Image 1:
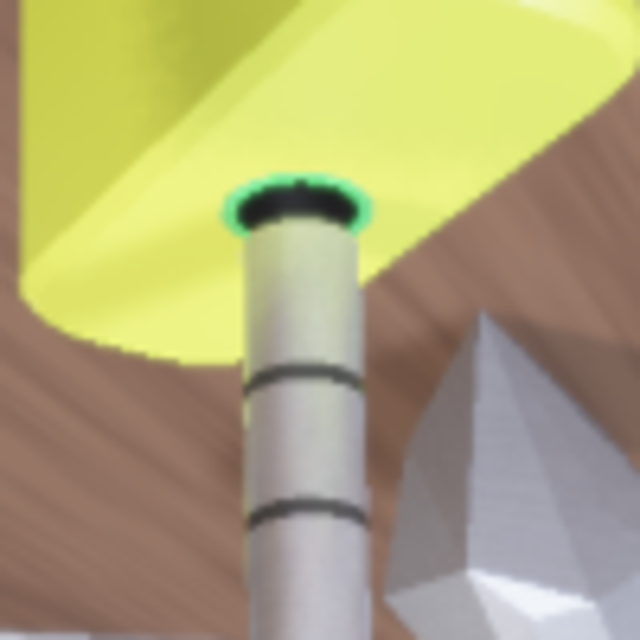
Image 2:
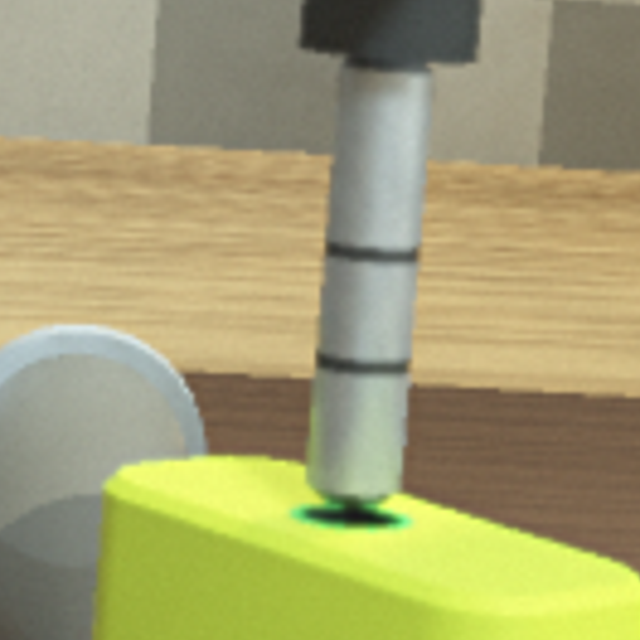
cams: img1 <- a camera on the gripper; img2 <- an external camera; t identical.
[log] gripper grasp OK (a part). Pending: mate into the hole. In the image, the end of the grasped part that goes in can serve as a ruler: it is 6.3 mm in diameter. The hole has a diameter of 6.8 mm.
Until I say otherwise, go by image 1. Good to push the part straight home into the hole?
Yes. It's lined up and straight, so push it straight in.
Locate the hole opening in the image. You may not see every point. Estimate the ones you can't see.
[297, 211]
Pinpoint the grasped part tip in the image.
[299, 233]
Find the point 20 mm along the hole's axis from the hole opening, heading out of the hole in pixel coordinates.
[306, 560]
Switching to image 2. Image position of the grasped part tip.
[351, 499]
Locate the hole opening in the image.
[351, 517]
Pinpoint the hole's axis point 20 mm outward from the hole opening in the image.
[375, 223]
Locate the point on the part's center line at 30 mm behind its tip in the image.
[388, 54]
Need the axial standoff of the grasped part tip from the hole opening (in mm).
1.3 mm
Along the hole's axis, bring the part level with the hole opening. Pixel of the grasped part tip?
[350, 517]
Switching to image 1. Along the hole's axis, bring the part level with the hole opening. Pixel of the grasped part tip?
[299, 212]
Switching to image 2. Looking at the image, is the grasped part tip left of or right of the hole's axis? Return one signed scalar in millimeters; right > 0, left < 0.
-0.1
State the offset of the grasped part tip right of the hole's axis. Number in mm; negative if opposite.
-0.1
